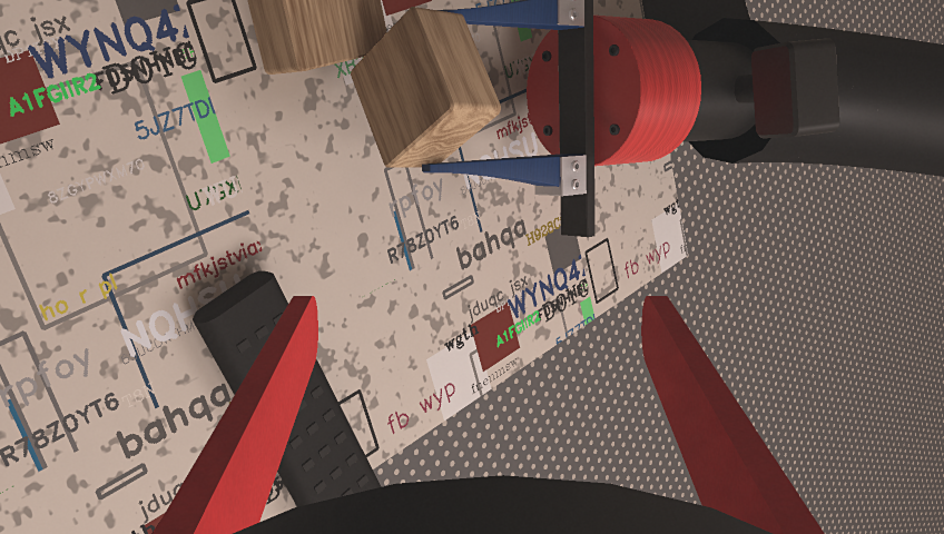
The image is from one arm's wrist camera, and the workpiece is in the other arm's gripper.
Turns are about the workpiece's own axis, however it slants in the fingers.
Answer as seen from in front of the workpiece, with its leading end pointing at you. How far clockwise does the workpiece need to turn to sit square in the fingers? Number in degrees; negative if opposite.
31
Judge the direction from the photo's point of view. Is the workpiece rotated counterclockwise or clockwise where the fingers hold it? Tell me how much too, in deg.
31° counterclockwise
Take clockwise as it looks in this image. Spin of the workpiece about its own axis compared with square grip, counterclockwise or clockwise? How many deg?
31° counterclockwise
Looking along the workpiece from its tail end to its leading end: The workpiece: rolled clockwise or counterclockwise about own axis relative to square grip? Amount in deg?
31° clockwise
